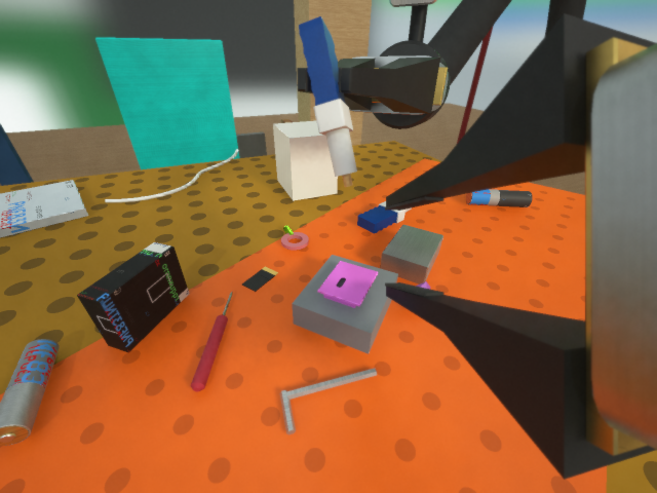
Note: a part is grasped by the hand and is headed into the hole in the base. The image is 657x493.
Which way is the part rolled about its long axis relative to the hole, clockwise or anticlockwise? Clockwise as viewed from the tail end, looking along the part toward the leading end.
anticlockwise
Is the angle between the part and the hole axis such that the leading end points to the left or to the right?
right
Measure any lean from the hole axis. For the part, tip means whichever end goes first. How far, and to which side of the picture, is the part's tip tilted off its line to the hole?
15° to the right
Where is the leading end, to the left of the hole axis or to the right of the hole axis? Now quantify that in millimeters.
right, 1 mm
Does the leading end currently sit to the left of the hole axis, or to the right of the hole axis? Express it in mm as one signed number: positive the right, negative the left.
1
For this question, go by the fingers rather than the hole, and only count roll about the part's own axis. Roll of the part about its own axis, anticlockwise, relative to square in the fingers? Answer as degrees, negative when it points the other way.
13
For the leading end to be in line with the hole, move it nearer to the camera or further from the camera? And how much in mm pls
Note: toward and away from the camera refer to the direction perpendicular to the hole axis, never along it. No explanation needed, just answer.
nearer, 1 mm
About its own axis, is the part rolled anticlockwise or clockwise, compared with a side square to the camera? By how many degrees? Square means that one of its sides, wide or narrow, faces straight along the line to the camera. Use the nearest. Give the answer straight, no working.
clockwise, 10°
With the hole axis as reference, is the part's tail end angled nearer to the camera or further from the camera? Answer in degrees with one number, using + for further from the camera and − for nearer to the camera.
20
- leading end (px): (348, 186)
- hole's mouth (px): (341, 282)
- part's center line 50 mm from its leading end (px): (327, 83)
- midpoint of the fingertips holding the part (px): (322, 80)
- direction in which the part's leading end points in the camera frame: [0.22, 0.95, 0.22]
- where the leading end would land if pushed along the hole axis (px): (343, 281)
